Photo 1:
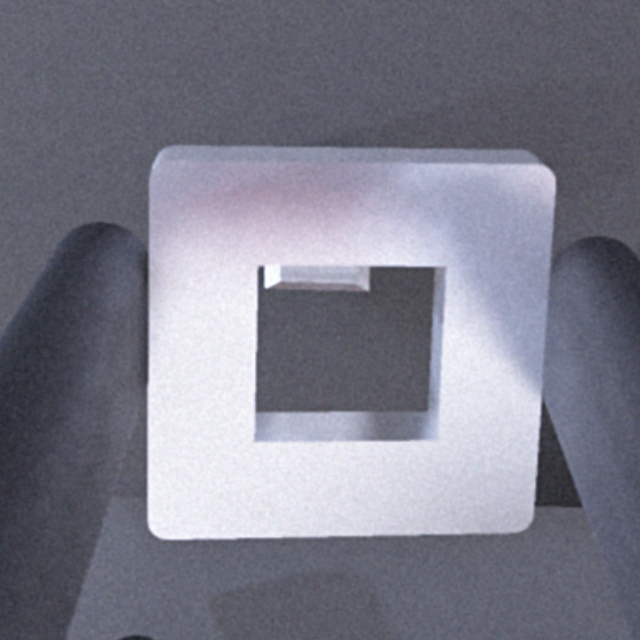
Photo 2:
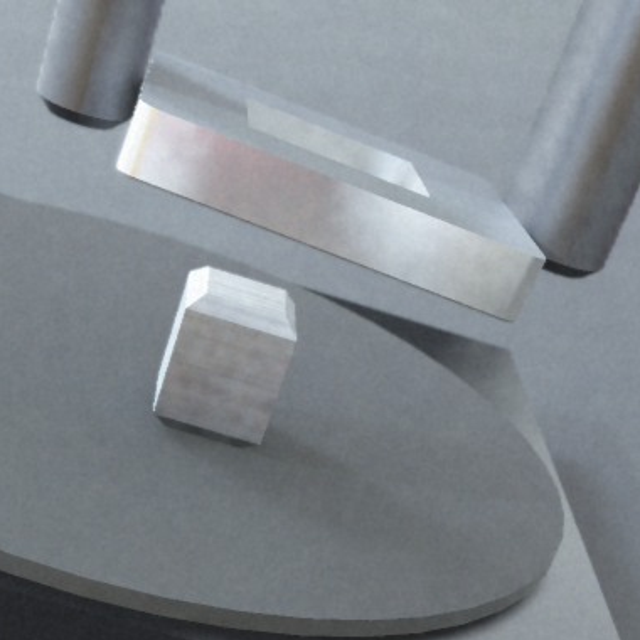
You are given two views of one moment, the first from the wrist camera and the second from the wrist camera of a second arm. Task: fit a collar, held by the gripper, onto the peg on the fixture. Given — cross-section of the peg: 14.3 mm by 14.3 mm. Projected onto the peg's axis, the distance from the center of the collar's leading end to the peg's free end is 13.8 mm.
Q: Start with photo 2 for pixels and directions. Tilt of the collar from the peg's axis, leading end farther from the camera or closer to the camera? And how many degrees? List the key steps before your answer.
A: Leading end at (309,206)
10 mm back along its center line: (342,125)
If it were straight, that would be at (337,124)
The difference has a component of 1.2 px farther from the camera
At about 1.73 px/mm, that's 1.2 / 1.73 = 0.7 mm
Its back end leans asin(0.7 / 10) = 4° that way, so its leading end points closer to the camera
Answer: closer, 4°
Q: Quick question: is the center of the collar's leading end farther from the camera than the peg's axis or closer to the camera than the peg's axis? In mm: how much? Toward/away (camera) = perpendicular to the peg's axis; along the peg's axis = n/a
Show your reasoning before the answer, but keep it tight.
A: Photo 2: leading end at (309,206), peg at (246,291)
Photo 1: leading end at (344,329), peg at (318,246)
Let g be the gap along the axis, d the offset away from photo 2's camera, and s the offset to the right in photo 2
s ≈ 4.1 mm
In photo 2 it looks 11.7 mm out along the axis: 0.96 g + 0.3 d = 11.7
In photo 1 it looks 10.1 mm out along the axis: 0.38 g - 0.92 d + 0.1 s = 10.1
Solving: g = 13.7 mm, d = -4.9 mm
Answer: closer, 4.9 mm
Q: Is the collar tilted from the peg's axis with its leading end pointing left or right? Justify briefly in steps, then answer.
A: Leading end at (309,206)
10 mm back along its center line: (342,125)
If it were straight, that would be at (337,124)
The difference has a component of 5.0 px right
At about 8.58 px/mm, that's 5.0 / 8.58 = 0.6 mm
Its back end leans asin(0.6 / 10) = 3° that way, so its leading end points left
Answer: left
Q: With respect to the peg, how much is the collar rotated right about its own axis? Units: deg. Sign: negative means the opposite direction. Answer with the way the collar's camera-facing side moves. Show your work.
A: Across its leading end, its midline runs from (126,135) to (487,275)
Matched to the peg, that would run from (126,135) to (487,275)
So it's rolled about 0°
Answer: 0
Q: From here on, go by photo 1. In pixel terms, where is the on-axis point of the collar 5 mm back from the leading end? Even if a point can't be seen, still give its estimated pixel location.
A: (347,346)
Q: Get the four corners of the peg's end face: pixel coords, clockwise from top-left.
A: (280,209), (357,212), (355,283), (279,281)
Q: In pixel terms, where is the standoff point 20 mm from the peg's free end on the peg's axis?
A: (316,312)
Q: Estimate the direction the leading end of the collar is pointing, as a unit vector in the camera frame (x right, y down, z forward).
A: [-0.08, -0.17, 0.98]
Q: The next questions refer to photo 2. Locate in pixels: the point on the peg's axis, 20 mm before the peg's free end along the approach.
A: (297,136)
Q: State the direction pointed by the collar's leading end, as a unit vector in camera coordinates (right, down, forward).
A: [-0.35, 0.83, 0.43]
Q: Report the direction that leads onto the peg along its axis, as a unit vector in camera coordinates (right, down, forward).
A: [-0.28, 0.82, 0.50]
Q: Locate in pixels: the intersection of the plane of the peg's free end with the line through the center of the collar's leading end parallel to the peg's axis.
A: (273,313)
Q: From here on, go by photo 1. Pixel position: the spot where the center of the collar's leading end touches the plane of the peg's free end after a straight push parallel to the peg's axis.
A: (343,283)
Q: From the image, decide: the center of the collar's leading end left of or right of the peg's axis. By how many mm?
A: right, 3.4 mm
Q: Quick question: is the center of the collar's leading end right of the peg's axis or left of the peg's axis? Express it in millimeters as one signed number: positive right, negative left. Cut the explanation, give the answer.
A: +3.4
